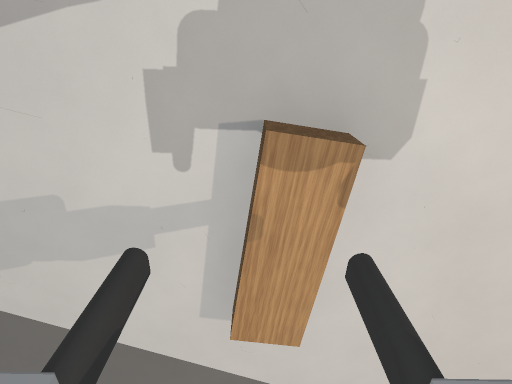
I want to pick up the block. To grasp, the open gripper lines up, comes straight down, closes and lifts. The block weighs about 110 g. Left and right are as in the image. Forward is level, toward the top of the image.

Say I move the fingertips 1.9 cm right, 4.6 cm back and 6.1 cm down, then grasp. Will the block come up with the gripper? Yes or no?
Yes

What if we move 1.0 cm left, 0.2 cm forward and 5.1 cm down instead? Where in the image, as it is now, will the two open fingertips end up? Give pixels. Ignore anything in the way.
[163, 199] and [301, 203]

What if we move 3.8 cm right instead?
[250, 263] and [444, 267]
